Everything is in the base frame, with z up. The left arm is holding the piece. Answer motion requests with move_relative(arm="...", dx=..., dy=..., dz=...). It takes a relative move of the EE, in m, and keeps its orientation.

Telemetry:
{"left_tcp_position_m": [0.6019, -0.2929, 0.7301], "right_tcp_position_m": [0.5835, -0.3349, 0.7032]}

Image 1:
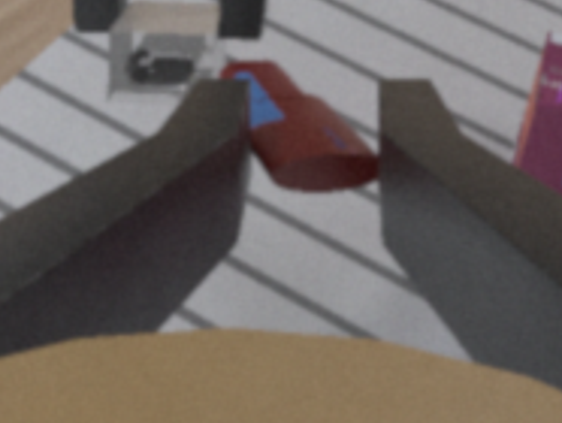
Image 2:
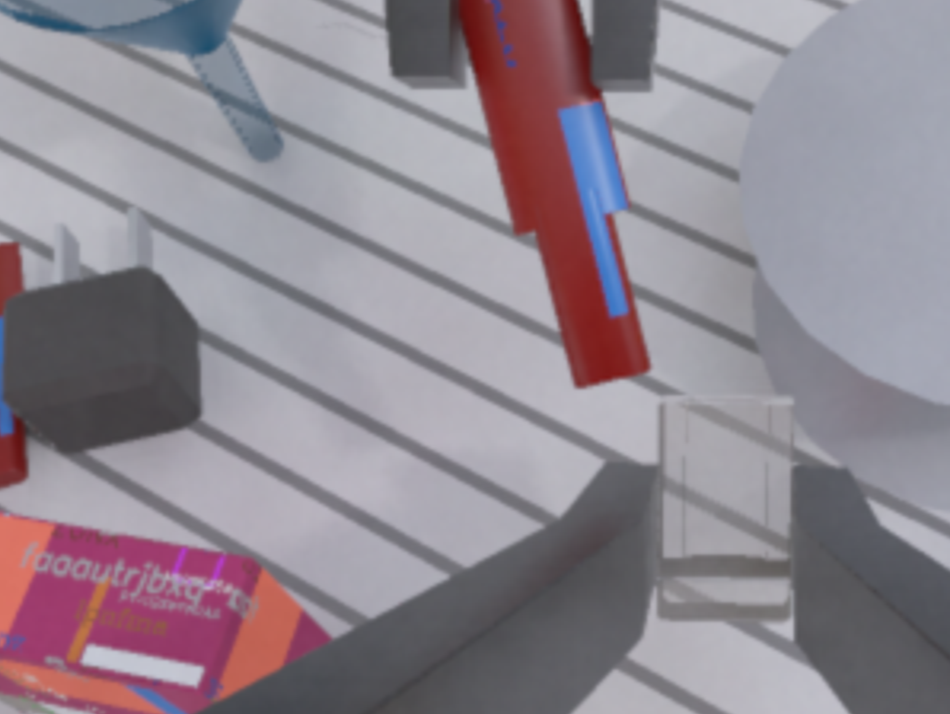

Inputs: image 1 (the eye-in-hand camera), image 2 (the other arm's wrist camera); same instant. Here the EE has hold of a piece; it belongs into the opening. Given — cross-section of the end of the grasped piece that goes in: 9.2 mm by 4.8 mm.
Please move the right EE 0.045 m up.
move_relative(arm="right", dx=0.0000, dy=0.0000, dz=0.0450)
